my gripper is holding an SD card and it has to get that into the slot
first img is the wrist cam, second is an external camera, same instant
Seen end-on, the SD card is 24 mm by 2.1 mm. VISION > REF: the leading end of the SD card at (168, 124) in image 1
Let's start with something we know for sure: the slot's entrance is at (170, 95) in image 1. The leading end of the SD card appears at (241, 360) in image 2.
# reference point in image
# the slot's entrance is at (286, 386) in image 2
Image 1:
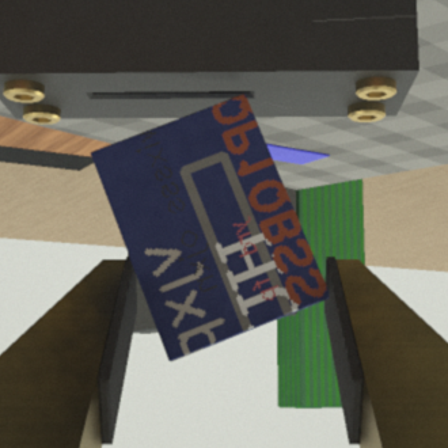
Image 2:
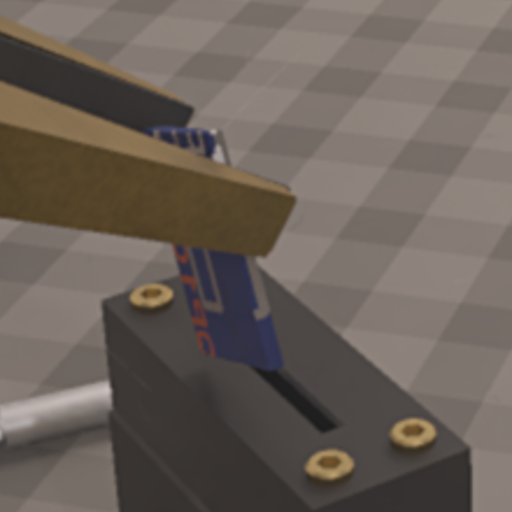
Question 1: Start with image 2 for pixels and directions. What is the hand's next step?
Swing the SD card's back end 10 degrees right and 19 degrees to the near side, pivoting on its leading end. Shift the SD card 5.7 mm right and 2.5 mm to the far side. Then guide it straight in.
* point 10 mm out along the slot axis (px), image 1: (170, 158)
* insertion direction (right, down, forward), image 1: [0.00, -0.98, 0.20]
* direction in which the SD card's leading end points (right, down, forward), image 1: [-0.37, -0.90, 0.22]
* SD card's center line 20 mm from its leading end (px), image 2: (203, 216)
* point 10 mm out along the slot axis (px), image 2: (282, 323)
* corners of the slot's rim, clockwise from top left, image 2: (237, 350), (252, 345), (339, 424), (323, 430)
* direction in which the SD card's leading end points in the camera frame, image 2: [0.23, 0.96, 0.14]
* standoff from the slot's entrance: 6.4 mm
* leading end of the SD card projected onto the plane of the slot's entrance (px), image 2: (244, 400)
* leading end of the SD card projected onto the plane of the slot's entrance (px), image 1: (168, 82)
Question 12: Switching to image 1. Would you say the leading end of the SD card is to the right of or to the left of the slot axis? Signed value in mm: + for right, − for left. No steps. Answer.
-0.3
